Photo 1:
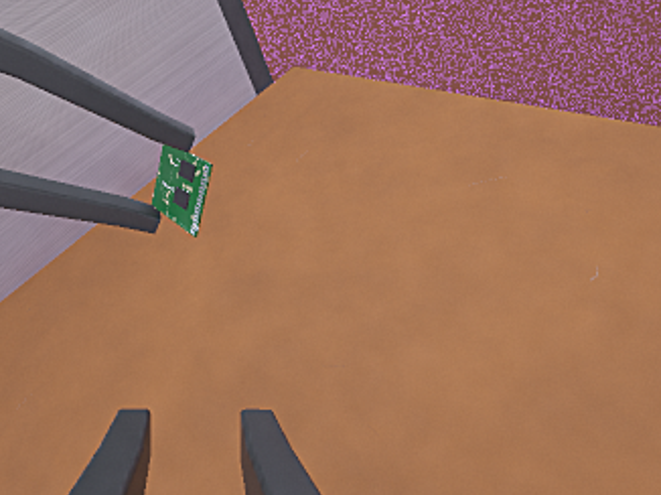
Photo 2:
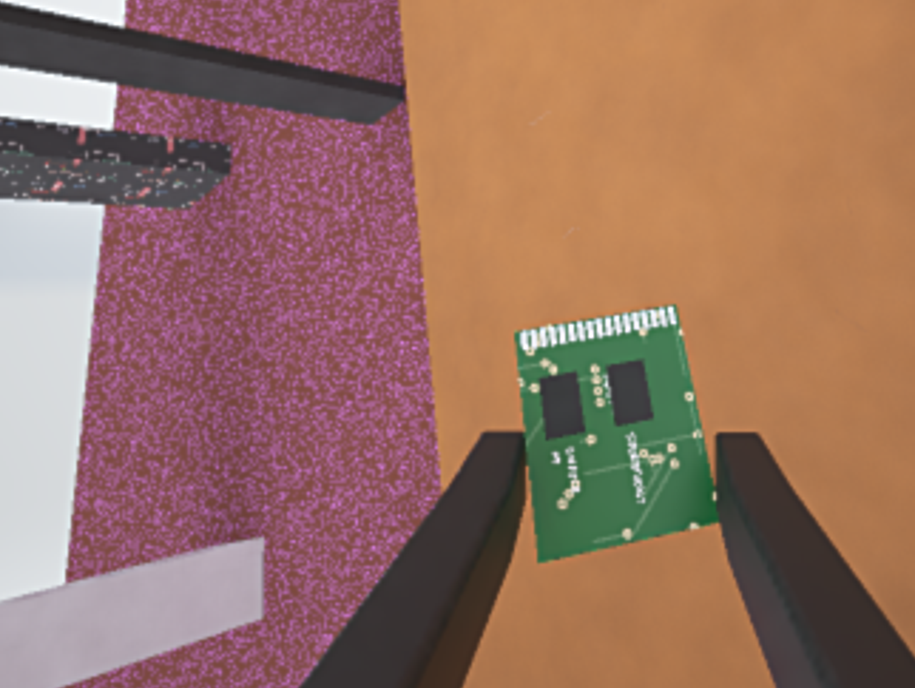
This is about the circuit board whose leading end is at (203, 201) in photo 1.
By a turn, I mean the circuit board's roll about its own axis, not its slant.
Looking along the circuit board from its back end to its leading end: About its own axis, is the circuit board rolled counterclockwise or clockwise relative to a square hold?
clockwise
